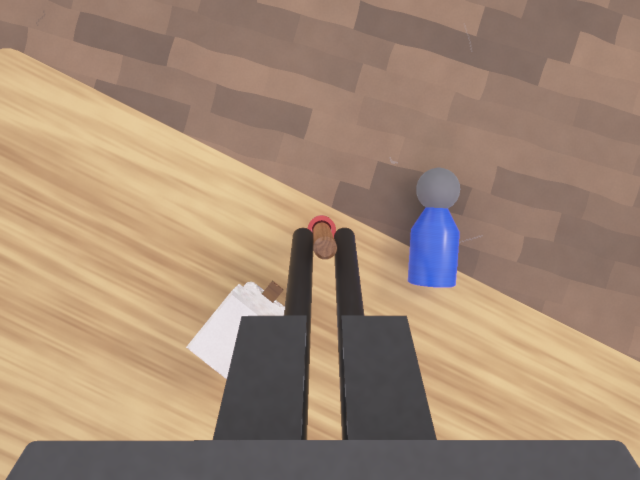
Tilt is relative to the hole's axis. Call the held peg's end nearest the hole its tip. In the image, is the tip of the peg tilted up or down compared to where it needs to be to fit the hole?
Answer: up

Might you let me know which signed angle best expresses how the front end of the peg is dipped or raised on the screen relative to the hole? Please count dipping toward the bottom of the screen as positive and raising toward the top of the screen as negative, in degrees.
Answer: -2°
